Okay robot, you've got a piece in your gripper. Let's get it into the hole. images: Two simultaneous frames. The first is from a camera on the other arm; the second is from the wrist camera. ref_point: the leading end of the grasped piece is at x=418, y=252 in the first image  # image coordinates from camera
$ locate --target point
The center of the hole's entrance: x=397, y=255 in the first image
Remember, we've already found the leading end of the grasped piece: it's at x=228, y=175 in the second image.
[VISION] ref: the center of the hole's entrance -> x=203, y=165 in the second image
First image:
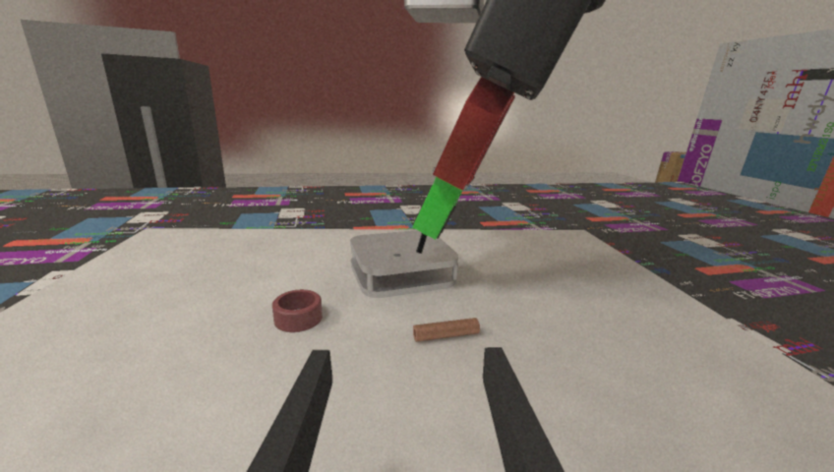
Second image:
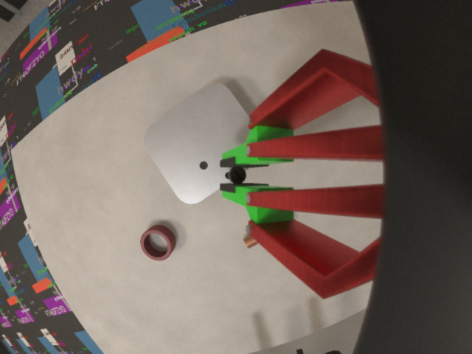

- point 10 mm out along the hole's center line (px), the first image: x=397, y=245
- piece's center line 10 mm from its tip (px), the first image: x=422, y=241
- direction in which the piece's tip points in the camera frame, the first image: [-0.27, 0.91, 0.33]
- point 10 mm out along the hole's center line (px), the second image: x=201, y=165
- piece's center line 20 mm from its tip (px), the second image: x=233, y=175
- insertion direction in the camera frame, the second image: [0.00, -0.07, 1.00]
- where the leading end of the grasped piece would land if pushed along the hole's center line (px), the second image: x=228, y=174
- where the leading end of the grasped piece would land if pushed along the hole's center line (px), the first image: x=418, y=262

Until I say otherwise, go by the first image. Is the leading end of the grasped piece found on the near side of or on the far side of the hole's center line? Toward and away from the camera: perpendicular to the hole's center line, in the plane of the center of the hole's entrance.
near side

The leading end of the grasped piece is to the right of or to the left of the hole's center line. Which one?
right

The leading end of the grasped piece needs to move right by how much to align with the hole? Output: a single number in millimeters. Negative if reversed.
-19.0

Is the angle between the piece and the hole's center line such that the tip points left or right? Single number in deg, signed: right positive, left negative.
-13

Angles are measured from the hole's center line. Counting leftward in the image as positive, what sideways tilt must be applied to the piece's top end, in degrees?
13°
